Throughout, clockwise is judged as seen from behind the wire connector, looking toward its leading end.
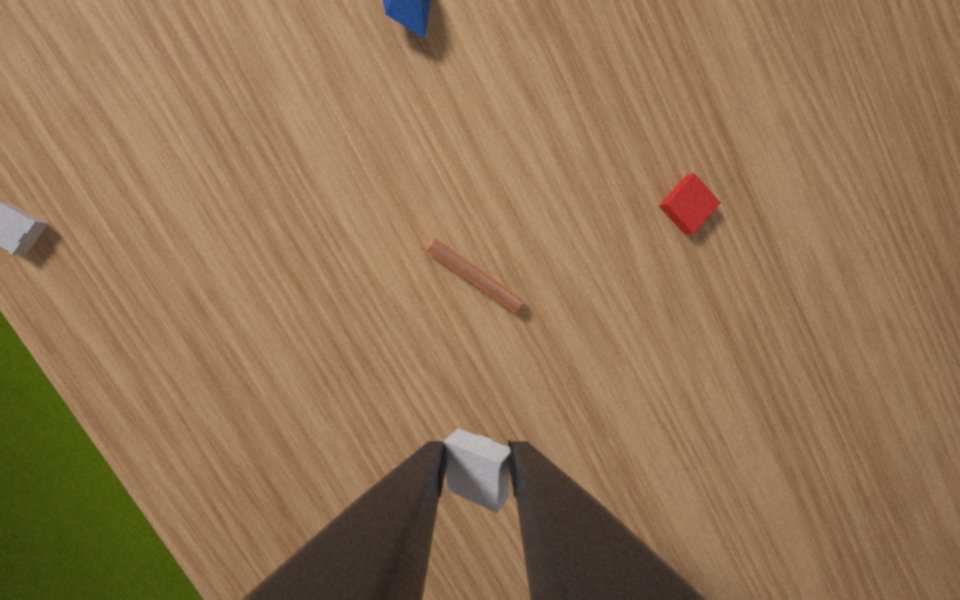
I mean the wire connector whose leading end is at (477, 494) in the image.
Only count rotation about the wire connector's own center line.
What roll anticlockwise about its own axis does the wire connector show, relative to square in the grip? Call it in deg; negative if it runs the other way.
-31.2
